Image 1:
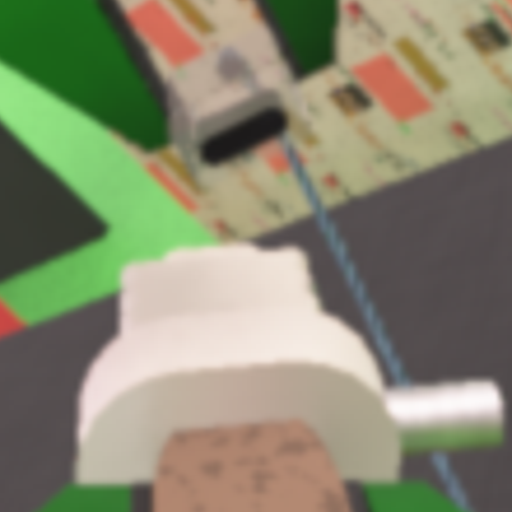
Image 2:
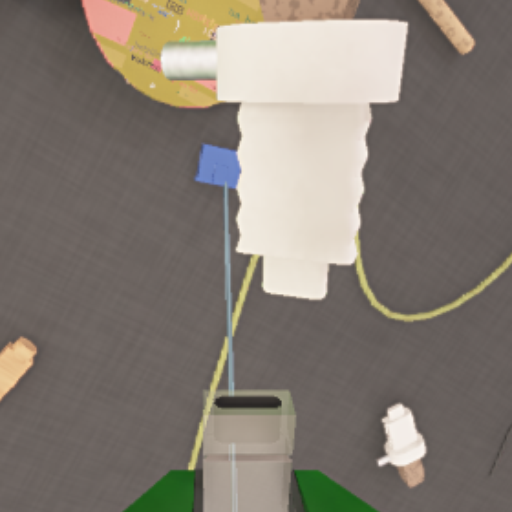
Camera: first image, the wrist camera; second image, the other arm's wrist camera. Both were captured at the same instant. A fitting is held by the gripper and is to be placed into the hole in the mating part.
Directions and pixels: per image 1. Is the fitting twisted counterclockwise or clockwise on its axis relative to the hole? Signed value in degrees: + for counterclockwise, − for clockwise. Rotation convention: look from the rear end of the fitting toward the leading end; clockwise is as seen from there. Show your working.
Across its leading end, its midline runs from [164, 263] to [258, 255]
Matched to the hole, that would run from [169, 279] to [253, 238]
So it's rolled about 23° clockwise
Answer: -23
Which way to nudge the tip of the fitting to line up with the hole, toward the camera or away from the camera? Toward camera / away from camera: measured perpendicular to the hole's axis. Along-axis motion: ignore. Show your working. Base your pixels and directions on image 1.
Image 1: leading end at [211, 259], hole at [243, 137]
Image 2: leading end at [293, 293], hole at [248, 402]
Let g be the gap along the axis, d the offset away from image 1's camera, and s the offset to the right in image 1
s ≈ -6.4 mm
In image 1 it looks 13.8 mm out along the axis: 0.35 g + 0.94 d + 0.05 s = 13.8
In image 2 it looks 20.9 mm out along the axis: 0.83 g + 0.54 d + 0.13 s = 20.9
Solving: g = 21.7 mm, d = 7.0 mm
Answer: toward
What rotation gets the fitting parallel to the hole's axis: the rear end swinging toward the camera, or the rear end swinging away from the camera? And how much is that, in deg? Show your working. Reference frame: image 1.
If it were straight, the fitting would be seen about 25° from end-on
It's seen about 24° from end-on
Its rear end leans 25 - 24 = 1° toward the camera, so its leading end points away from the camera
Answer: away, 1°
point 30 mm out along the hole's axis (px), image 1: [261, 226]
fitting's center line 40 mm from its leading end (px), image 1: [236, 437]
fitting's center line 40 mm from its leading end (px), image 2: [306, 59]
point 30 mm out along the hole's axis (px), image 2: [253, 257]
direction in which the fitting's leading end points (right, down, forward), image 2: [0.01, 0.91, 0.41]
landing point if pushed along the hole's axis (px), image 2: [286, 389]
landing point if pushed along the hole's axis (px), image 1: [204, 192]
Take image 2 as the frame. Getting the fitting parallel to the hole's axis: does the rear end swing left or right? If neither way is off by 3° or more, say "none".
none
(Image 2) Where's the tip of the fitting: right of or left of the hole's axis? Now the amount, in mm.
right, 7.6 mm
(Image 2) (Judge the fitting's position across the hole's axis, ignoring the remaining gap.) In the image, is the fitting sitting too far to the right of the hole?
Yes
